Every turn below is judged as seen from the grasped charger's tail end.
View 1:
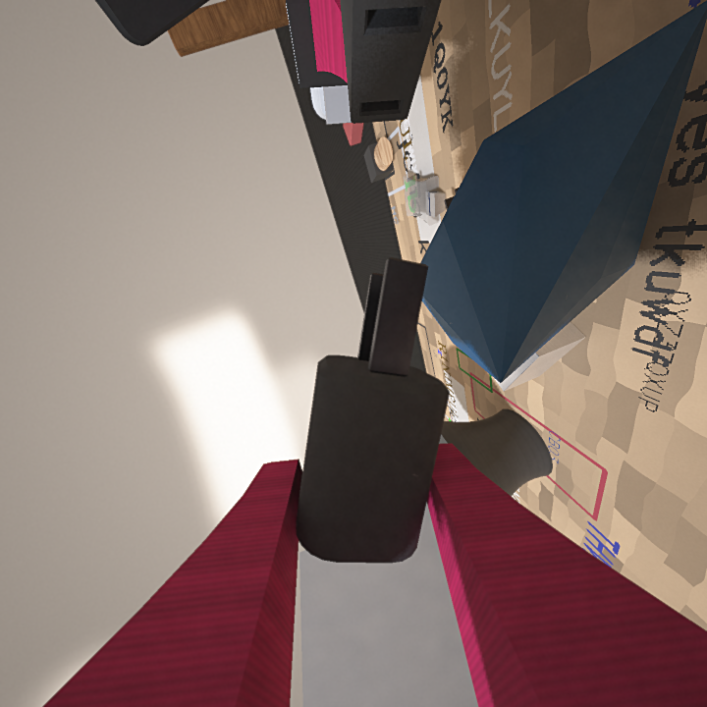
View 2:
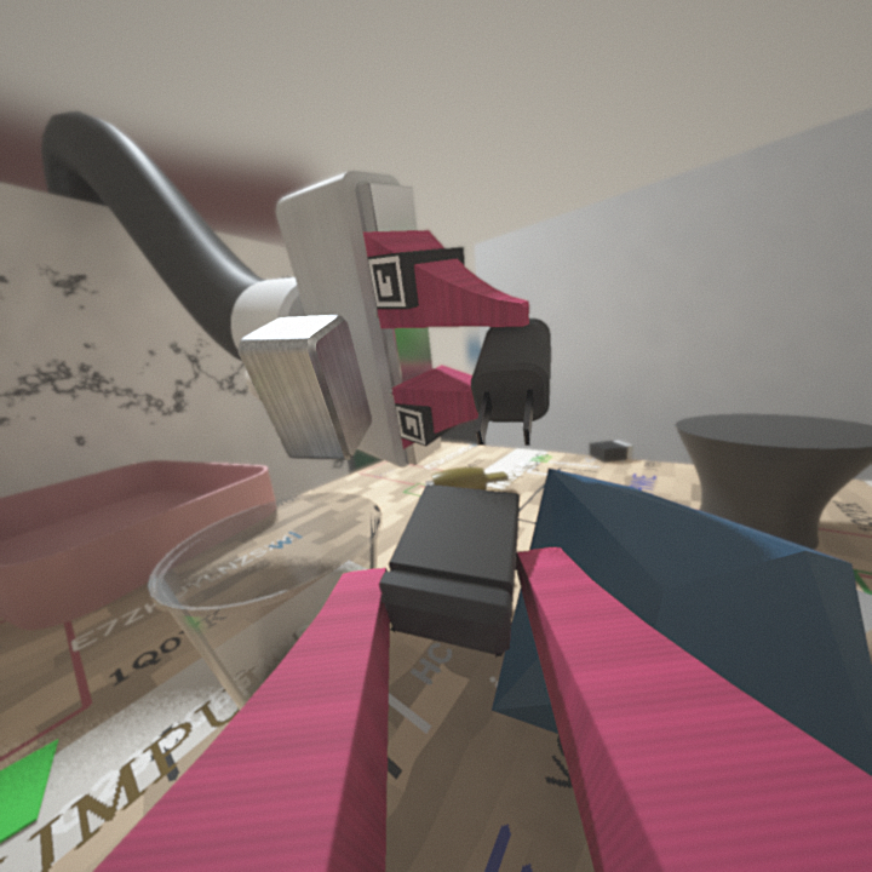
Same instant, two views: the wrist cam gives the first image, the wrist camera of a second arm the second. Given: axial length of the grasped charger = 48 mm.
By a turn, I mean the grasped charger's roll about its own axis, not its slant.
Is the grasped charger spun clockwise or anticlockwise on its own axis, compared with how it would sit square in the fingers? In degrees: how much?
5° clockwise
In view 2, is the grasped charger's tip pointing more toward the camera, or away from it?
toward
